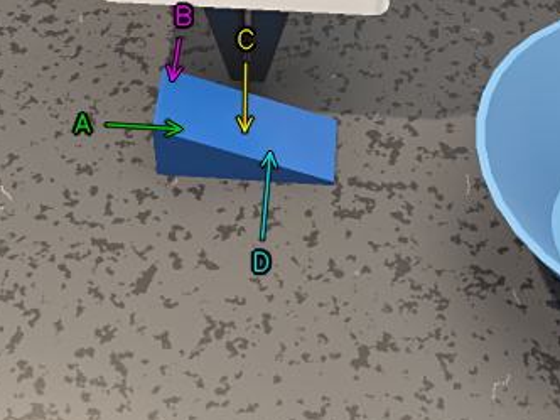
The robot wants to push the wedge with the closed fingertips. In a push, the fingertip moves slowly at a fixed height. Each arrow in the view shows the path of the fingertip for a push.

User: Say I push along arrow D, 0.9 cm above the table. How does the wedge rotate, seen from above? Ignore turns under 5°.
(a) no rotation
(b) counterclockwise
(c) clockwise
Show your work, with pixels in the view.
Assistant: The push goes from (262, 239) to (270, 152).
In the view, it goes mostly up.
The center of mass is at (223, 132).
The push's line passes right of the center of mass.
Pushing up, right of the center of mass, turns it counterclockwise.
Answer: b
